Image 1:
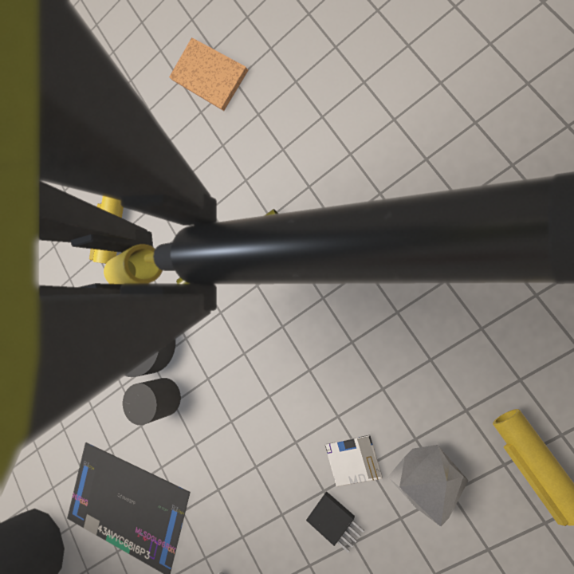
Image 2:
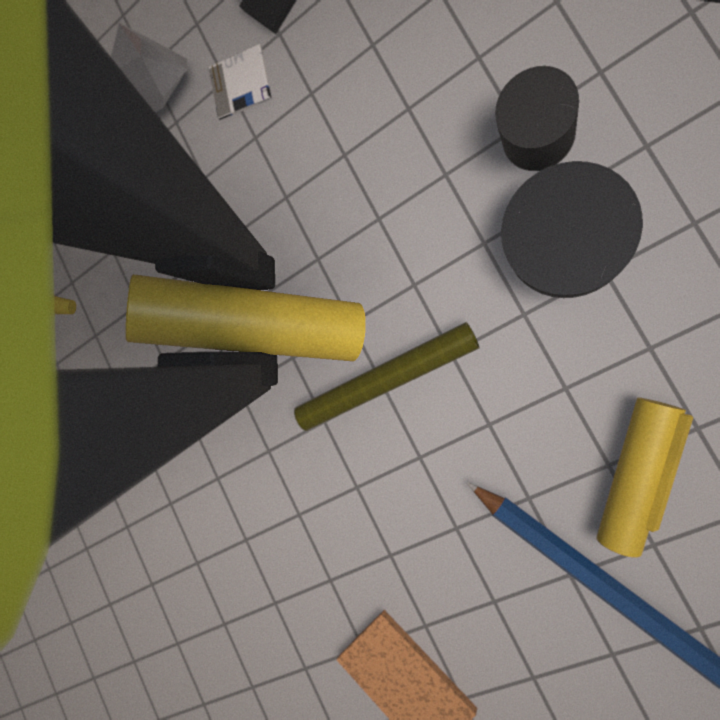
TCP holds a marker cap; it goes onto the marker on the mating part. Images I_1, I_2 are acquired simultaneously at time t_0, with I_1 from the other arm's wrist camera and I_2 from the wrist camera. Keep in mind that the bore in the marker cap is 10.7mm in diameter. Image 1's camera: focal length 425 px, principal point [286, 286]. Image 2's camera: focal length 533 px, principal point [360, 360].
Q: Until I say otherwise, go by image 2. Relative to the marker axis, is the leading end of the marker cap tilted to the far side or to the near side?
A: near side

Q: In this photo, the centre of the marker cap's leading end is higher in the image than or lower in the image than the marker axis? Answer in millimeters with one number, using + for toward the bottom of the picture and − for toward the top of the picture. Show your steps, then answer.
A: Leading end at [129, 308], marker at [72, 307]
Gap along the axis ≈ 9.1 mm
Pushed straight on, it lands at [85, 302]
Its miss has a component of 6.2 px toward the top of the picture
Scale that way ≈ 5.0 px/mm
Offset = 6.2 / 5.0 = 1.2 mm
Answer: -1.2

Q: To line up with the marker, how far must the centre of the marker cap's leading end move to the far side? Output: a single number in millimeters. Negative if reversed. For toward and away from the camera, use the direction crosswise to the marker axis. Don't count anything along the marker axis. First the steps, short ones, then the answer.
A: Image 2: leading end at [129, 308], marker at [72, 307]
Image 1: leading end at [143, 264], marker at [147, 258]
Let g be the gap along the axis, d the offset away from image 2's camera, and s the offset downward in image 2
s ≈ -1.2 mm
In image 2 it looks 10.1 mm out along the axis: 0.87 g + 0.5 d = 10.1
In image 1 it looks 1.5 mm out along the axis: 0.56 g - 0.82 d - 0.11 s = 1.5
Solving: g = 9.0 mm, d = 4.5 mm
Answer: -4.5
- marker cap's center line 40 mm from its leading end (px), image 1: [123, 270]
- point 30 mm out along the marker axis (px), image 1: [100, 261]
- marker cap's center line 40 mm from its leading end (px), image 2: [317, 328]
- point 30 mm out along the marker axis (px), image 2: [223, 326]
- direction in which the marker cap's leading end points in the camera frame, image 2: [-0.94, -0.08, -0.34]
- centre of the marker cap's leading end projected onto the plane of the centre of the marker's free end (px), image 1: [159, 263]

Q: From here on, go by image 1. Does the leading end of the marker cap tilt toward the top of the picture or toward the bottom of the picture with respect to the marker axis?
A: up
